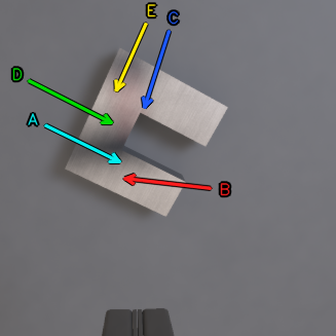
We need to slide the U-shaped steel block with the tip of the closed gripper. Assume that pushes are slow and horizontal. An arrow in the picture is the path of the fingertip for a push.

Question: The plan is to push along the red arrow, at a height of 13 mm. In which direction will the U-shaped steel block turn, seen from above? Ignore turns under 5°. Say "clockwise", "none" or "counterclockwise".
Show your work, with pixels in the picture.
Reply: The push goes from (209, 188) to (125, 178).
In the picture, it goes mostly left.
The center of mass is at (139, 133).
The push's line passes below the center of mass.
Pushing left, below the center of mass, turns it clockwise.
Answer: clockwise
